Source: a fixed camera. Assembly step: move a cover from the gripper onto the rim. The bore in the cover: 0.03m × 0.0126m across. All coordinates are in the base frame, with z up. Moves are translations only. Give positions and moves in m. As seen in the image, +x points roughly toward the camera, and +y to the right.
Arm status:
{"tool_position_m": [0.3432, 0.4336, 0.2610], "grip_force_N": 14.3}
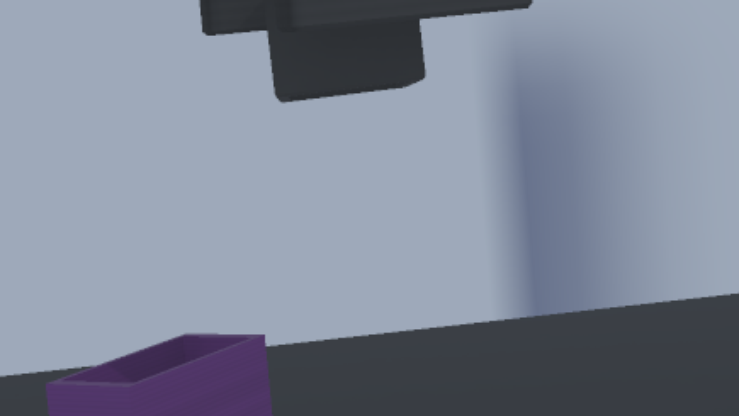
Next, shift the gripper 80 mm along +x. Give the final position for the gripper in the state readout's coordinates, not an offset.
[0.4232, 0.4336, 0.2610]
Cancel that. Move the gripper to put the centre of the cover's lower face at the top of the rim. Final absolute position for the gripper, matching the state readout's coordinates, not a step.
[0.3345, 0.4088, 0.2312]
